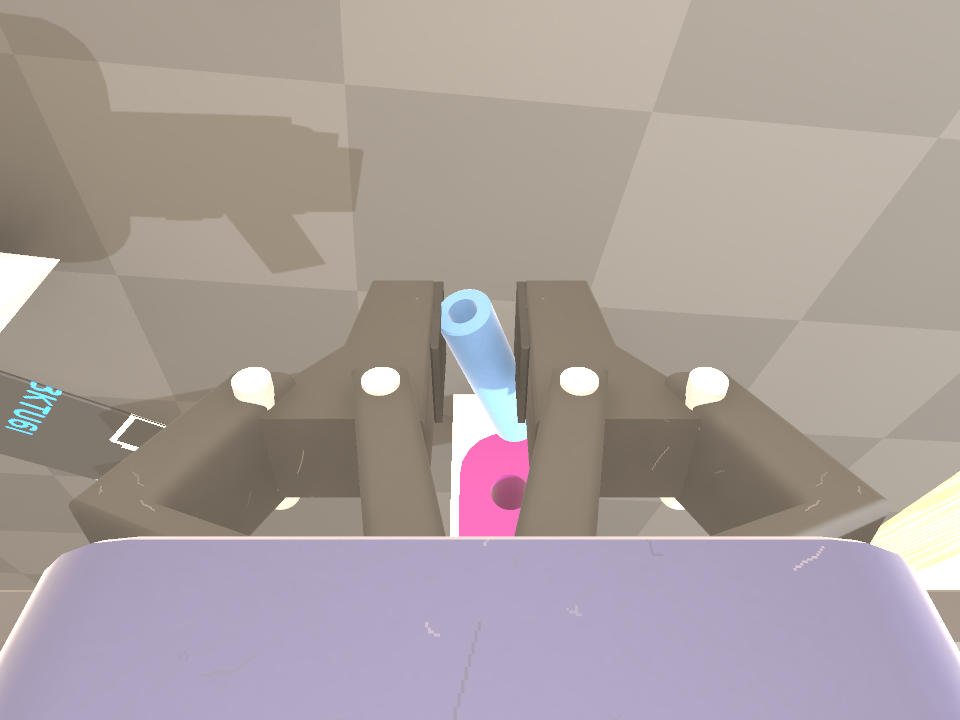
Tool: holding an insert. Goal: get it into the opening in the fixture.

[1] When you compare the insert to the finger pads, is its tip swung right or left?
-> Right
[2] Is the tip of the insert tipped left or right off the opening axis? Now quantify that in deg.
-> 15.9° right
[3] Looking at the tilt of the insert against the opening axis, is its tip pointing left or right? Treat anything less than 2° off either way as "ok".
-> Right
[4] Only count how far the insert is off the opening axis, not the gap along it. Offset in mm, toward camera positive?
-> 4.2 mm
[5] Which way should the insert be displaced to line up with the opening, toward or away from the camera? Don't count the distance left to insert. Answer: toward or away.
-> away
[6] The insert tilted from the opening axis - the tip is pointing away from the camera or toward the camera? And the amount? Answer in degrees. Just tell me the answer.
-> 2.5° away
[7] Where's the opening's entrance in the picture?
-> [509, 492]
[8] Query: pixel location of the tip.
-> [516, 420]
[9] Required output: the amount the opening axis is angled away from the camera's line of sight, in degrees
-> 24.9
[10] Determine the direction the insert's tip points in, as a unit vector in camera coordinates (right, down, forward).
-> [0.28, 0.55, 0.79]
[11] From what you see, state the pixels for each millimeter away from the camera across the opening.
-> 4.2
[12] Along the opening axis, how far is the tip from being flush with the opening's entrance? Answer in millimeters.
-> 38.0 mm
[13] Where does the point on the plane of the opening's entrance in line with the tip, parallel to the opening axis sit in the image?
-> [509, 509]
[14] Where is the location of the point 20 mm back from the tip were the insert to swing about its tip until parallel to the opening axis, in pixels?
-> [522, 353]
